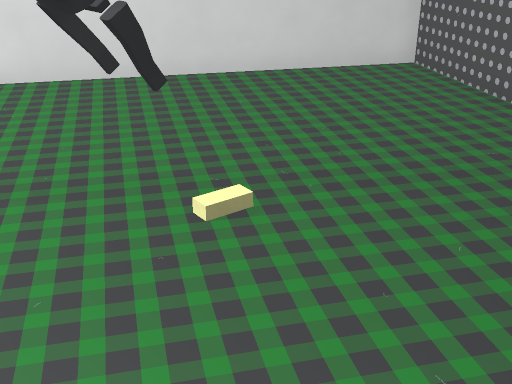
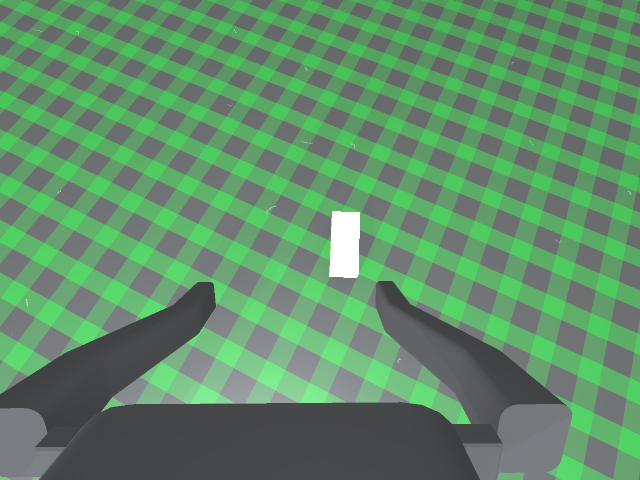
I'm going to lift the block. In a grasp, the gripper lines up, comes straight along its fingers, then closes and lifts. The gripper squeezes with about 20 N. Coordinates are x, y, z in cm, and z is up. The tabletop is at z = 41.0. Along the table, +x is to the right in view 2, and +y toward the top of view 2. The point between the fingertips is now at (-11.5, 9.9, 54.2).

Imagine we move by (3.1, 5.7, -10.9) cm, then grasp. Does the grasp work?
No
